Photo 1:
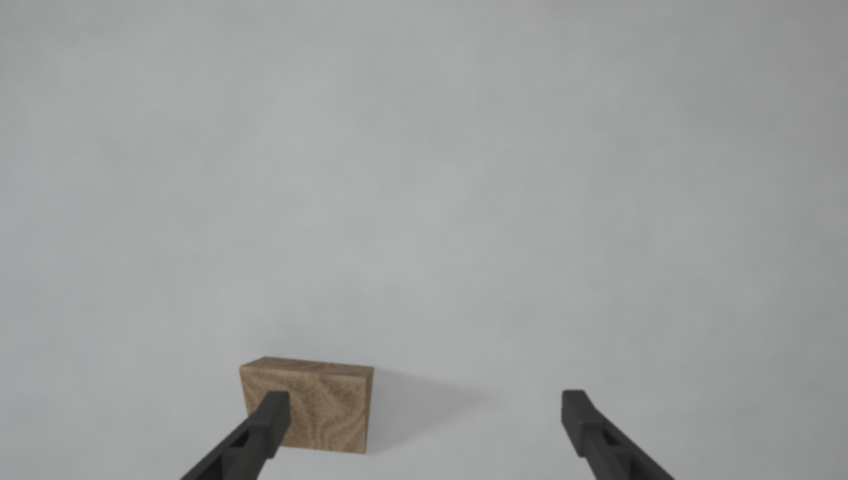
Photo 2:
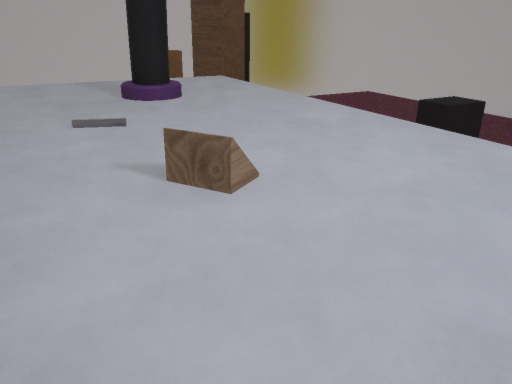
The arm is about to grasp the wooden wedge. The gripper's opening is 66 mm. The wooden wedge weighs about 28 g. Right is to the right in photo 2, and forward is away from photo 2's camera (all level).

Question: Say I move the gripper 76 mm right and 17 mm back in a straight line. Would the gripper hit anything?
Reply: No.
